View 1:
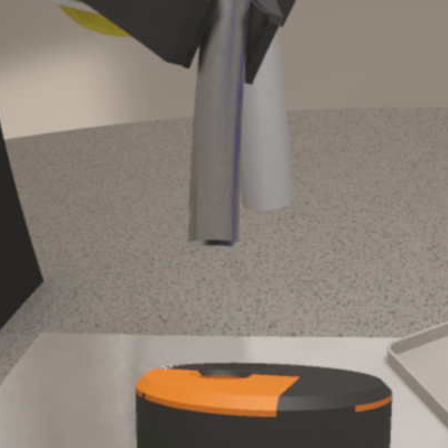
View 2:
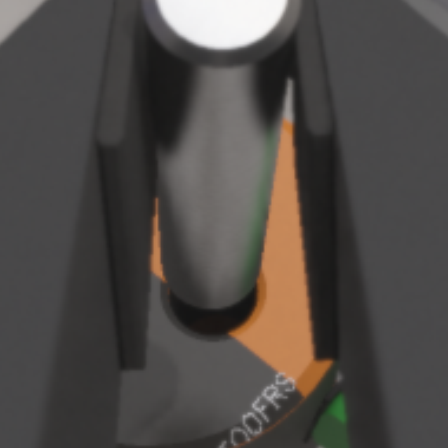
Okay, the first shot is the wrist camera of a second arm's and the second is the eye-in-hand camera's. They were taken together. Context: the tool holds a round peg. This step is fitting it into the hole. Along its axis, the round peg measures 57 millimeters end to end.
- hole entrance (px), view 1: [220, 374]
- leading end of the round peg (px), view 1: [213, 247]
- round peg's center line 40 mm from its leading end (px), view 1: [223, 45]
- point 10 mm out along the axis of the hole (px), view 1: [221, 317]
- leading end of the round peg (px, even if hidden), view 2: [211, 262]
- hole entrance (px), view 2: [213, 289]
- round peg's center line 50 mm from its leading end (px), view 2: [219, 36]
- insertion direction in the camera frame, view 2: [0.01, 0.40, 0.92]
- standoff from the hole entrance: 22.4 mm
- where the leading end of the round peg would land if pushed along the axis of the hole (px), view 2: [215, 330]
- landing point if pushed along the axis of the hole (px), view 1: [209, 371]
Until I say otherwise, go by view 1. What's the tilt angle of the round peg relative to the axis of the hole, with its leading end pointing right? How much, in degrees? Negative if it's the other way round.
3
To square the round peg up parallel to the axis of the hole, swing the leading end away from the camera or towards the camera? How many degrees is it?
away, 1 degree
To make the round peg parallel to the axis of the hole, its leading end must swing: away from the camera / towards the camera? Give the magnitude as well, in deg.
away, 1 degree
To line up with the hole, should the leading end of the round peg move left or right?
right
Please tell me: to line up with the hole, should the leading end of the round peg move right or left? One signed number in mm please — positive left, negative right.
-2.0
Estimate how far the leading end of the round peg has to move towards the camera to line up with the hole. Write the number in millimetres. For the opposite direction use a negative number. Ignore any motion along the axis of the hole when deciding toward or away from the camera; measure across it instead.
4.1
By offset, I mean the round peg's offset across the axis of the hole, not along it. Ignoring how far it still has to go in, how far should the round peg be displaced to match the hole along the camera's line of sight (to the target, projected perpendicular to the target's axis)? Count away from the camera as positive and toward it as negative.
-4.1 mm
